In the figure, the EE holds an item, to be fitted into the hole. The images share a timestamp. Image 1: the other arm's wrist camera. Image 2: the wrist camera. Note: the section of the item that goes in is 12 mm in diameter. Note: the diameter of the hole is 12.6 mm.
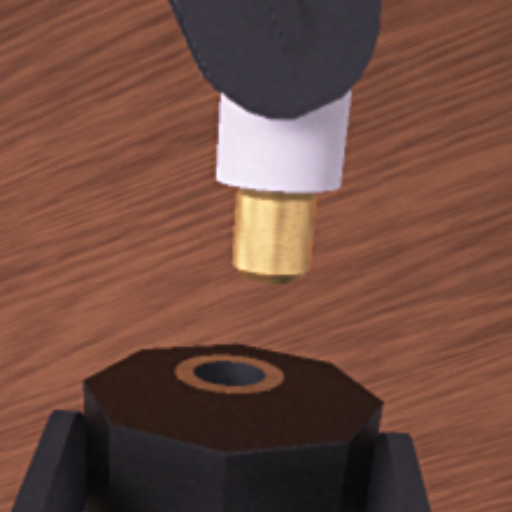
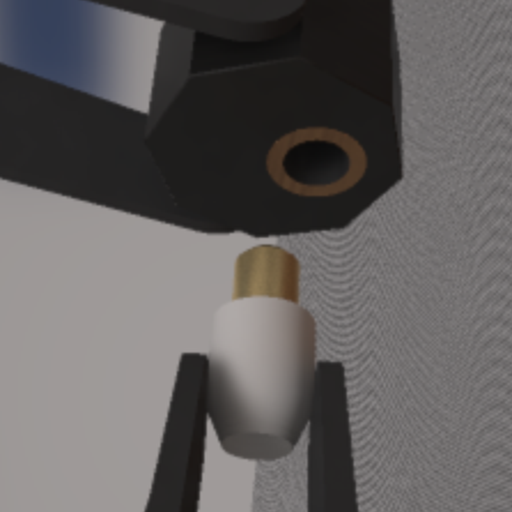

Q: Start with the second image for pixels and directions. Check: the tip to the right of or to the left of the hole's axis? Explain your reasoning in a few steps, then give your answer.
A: Tip at (267, 258), hole at (316, 163)
Gap along the axis ≈ 18.7 mm
Pushed straight in, it lands at (273, 177)
Its miss has a component of 42.6 px to the left
Scale that way ≈ 5.28 px/mm
Offset = 42.6 / 5.28 = 8.1 mm
So: Left

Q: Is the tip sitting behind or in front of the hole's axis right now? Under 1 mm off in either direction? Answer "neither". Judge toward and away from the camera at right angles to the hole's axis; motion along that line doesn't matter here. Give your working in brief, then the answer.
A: The second image: tip at (267, 258), hole at (316, 163)
The first image: tip at (270, 277), hole at (229, 373)
Let g be the gap along the axis, d the offset away from the second image's camera, and s the offset to the right in the second image
s ≈ -8.1 mm
In the second image it looks 16.7 mm out along the axis: 0.75 g + 0.66 d + 0.02 s = 16.7
In the first image it looks 5.2 mm across the axis (right is positive): 0.99 d - 0.14 s = 5.2
Solving: g = 18.9 mm, d = 4.1 mm
So: Behind
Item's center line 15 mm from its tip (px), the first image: (278, 175)
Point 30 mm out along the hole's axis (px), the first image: (241, 191)
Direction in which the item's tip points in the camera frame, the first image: [-0.05, 0.90, 0.44]
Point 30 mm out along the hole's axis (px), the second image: (311, 300)
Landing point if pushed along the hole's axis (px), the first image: (260, 390)
